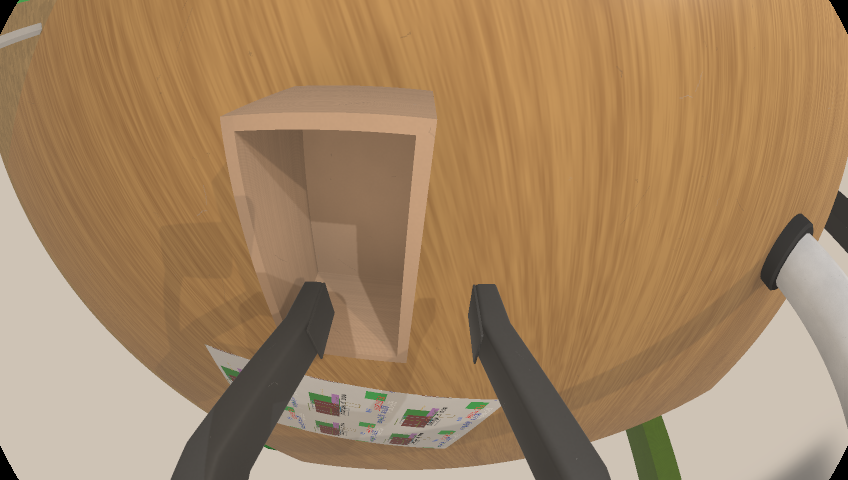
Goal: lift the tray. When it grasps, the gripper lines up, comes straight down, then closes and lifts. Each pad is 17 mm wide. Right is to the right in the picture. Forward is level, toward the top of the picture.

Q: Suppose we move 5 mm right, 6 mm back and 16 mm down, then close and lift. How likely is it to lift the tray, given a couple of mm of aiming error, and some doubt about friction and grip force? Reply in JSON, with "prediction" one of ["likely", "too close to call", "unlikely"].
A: {"prediction": "likely"}

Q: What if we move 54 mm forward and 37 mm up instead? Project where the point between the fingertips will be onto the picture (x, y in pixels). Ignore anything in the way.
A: (362, 247)

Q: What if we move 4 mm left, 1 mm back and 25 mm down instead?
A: (392, 259)

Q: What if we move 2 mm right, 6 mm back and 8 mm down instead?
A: (407, 296)

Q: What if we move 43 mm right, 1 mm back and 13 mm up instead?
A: (518, 327)
